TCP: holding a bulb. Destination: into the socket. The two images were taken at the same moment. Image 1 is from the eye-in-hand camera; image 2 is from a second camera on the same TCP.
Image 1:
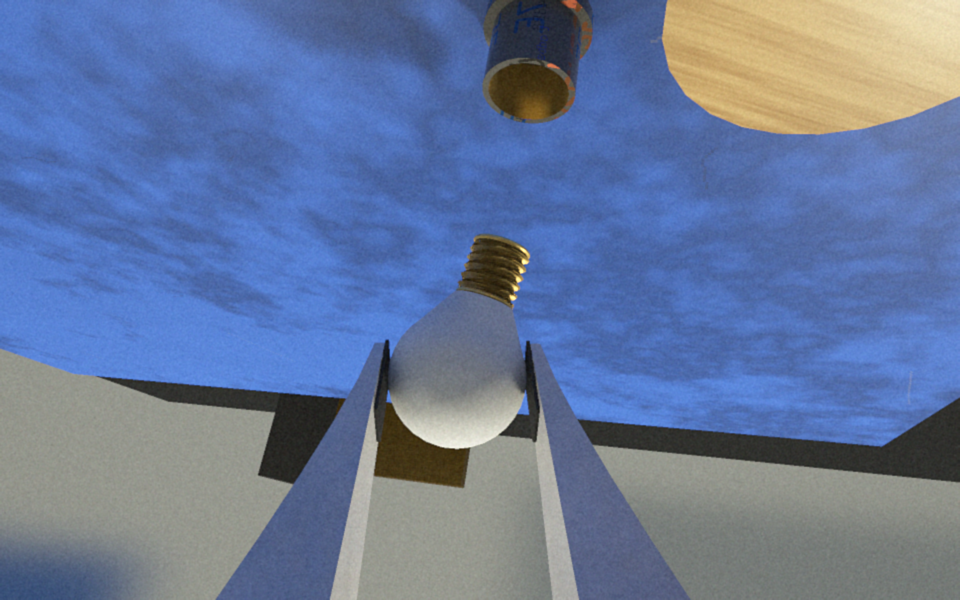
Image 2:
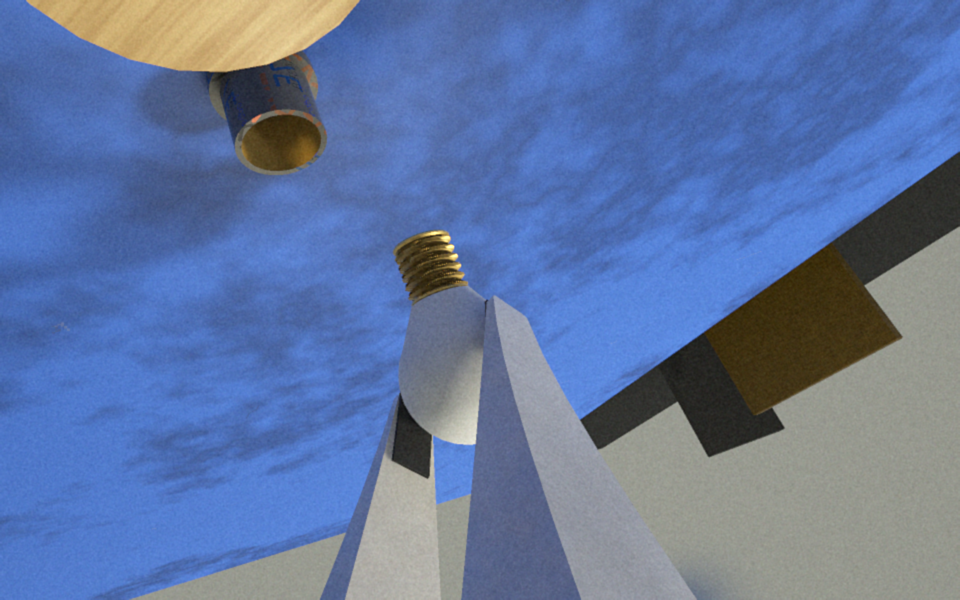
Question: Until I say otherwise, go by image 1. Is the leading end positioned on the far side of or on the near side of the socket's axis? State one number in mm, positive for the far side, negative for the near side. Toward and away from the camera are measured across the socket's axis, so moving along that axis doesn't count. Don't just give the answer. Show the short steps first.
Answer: Image 1: leading end at [502, 245], socket at [528, 92]
Image 2: leading end at [420, 241], socket at [282, 144]
Let g be the gap along the axis, d the offset away from image 1's camera, and s the offset to the right in image 1
s ≈ -0.5 mm
In image 1 it looks 33.5 mm out along the axis: 0.76 g + 0.65 d = 33.5
In image 2 it looks 22.6 mm across the axis (right is positive): 0.72 d + 0.69 s = 22.6
Solving: g = 16.8 mm, d = 31.9 mm
So: 31.9
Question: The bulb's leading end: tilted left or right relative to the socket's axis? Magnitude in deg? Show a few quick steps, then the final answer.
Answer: Leading end at [502, 245]
30 mm back along its center line: [460, 369]
If it were straight, that would be at [483, 371]
The difference has a component of 23.8 px left
At about 4.64 px/mm, that's 23.8 / 4.64 = 5.1 mm
Its back end leans asin(5.1 / 30) = 10° that way, so its leading end points right
So: 10° right
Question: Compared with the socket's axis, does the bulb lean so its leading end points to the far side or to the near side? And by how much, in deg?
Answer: 10° to the near side
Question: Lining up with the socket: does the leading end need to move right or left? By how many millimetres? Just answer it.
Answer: 0.5 mm right
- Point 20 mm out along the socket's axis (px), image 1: [514, 181]
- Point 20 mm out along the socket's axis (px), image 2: [307, 223]
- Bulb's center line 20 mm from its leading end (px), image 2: [449, 323]
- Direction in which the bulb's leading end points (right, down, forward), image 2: [-0.35, -0.92, 0.18]
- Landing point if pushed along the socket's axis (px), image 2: [397, 185]
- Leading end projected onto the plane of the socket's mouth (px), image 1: [512, 183]
